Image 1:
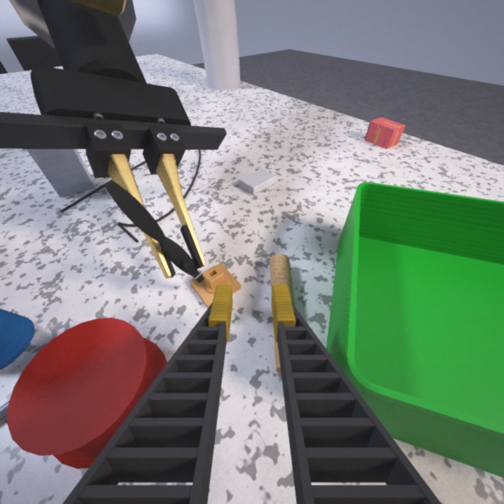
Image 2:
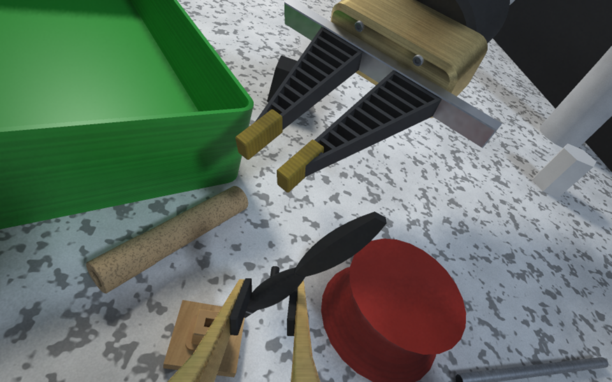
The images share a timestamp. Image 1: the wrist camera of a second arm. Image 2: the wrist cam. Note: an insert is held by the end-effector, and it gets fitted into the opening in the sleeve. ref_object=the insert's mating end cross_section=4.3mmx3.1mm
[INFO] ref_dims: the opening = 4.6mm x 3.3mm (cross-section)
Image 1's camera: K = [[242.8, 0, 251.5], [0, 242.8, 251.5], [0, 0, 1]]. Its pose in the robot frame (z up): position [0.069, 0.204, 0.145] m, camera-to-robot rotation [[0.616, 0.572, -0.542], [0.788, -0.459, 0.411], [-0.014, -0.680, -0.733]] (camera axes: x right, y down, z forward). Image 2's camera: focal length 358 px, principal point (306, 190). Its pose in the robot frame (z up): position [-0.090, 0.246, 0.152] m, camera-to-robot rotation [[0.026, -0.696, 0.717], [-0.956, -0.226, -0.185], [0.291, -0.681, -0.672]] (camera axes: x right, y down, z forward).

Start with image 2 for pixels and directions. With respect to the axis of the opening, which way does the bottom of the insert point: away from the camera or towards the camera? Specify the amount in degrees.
3 degrees away
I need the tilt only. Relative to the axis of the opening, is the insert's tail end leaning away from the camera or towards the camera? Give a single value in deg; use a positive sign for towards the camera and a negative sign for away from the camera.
3
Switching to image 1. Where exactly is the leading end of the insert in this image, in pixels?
(201, 279)
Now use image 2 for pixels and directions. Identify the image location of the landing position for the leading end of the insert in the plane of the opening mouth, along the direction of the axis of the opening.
(238, 318)
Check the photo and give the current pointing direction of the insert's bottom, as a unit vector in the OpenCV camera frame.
[-0.55, 0.52, 0.65]
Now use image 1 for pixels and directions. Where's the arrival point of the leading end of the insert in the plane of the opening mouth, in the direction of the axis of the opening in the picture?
(202, 284)
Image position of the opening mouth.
(212, 273)
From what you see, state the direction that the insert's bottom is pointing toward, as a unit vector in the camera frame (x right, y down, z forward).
[0.30, 0.57, 0.77]
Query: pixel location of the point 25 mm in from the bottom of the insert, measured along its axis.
(180, 258)
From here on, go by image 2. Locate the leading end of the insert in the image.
(240, 312)
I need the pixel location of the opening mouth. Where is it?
(211, 323)
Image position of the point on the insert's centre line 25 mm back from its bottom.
(273, 290)
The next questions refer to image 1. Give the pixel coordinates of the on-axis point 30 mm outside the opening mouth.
(205, 241)
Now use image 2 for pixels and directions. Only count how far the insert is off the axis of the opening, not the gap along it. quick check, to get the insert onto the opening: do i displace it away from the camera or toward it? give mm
toward the camera, 4.6 mm
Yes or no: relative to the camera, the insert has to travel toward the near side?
Yes
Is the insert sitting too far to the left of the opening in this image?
No
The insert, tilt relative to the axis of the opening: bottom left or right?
left
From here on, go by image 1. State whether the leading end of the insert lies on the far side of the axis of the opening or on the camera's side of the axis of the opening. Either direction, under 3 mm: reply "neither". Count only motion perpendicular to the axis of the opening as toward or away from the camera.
camera's side
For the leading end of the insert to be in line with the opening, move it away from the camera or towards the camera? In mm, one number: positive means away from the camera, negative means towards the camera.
6.8
